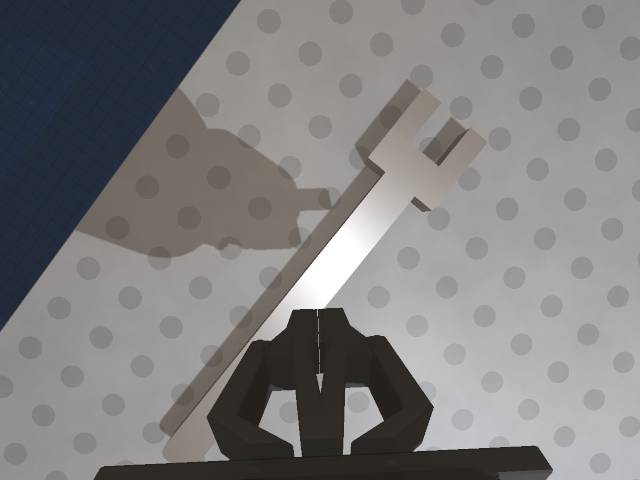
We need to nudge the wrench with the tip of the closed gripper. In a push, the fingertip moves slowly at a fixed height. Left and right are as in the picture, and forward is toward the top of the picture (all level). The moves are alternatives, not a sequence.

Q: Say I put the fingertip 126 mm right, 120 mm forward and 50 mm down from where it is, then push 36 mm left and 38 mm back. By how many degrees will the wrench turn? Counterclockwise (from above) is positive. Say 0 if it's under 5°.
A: 0

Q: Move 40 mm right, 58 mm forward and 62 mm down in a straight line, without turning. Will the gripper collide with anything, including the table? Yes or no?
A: Yes

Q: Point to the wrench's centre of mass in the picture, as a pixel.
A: [324, 275]
